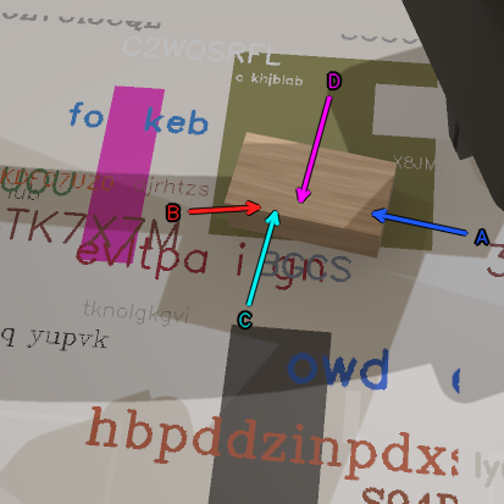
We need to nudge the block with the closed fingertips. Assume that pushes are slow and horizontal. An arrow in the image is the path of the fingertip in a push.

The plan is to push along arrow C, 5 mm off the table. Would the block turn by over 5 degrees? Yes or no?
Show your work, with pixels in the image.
The push goes from [248, 304] to [275, 212].
In the image, it goes mostly up.
The center of mass is at [311, 195]. Projected to the push's height, it's at [312, 202].
The push's line passes left of the center of mass.
Pushing up, left of the center of mass, turns it clockwise.
Answer: Yes
